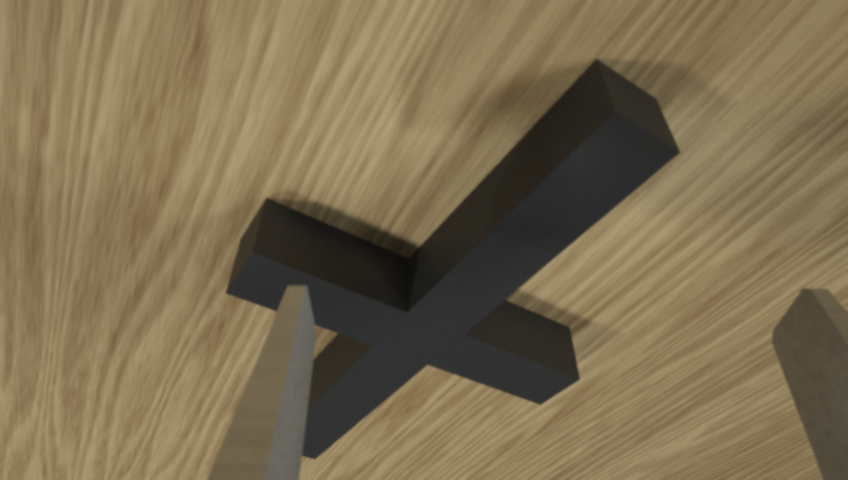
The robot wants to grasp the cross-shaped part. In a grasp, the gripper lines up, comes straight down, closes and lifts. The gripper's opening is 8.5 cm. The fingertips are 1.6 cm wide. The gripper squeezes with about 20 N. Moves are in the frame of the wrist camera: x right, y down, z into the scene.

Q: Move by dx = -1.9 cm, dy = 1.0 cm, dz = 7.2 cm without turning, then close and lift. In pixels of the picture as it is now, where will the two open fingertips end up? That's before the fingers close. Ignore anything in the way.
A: [290, 316] and [580, 317]

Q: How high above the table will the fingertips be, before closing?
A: 0.9 cm

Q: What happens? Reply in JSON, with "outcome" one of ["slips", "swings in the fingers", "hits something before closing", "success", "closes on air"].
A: {"outcome": "success"}
